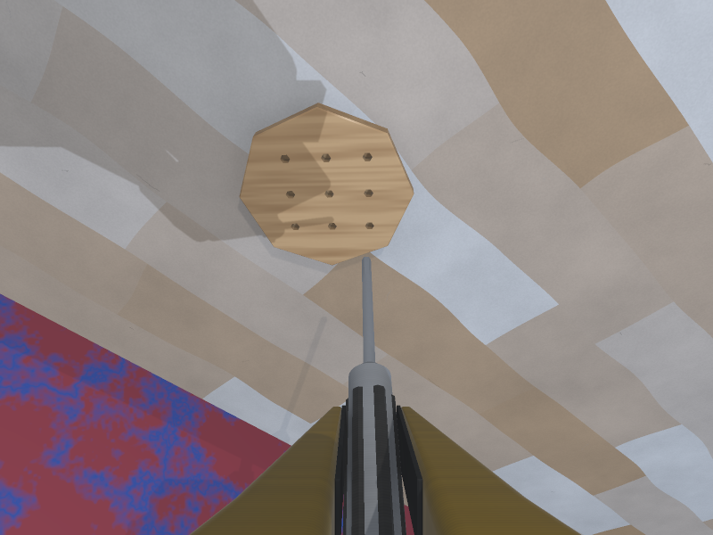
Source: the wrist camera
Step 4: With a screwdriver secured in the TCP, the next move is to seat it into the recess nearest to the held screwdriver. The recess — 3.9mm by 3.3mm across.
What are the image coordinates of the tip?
(366, 259)
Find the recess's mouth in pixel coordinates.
(369, 225)
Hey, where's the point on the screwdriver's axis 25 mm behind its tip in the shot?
(367, 307)
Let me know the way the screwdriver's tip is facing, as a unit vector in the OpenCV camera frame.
[0.00, -0.60, 0.80]
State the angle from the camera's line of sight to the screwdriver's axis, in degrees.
37
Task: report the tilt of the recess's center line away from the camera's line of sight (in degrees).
32
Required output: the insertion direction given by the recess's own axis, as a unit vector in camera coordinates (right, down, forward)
[0.05, -0.60, 0.80]
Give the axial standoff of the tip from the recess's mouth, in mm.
31
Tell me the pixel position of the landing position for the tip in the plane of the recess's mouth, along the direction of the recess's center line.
(368, 215)
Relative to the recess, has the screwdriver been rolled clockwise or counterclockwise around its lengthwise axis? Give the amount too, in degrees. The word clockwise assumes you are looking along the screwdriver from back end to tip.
Unclear from this view: probably between 11° clockwise and 24° counterclockwise. I'd look again from closer, or from another side.
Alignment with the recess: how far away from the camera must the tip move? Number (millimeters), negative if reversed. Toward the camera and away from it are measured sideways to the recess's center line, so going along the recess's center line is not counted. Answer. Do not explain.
5
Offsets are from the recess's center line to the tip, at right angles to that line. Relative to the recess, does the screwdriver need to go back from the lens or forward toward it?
Back from the lens, 5 mm.
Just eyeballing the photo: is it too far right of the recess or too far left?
It's too far left.
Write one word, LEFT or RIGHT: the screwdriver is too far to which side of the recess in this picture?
LEFT
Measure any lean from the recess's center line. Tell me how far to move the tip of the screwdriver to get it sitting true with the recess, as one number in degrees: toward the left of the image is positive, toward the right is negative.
-3°
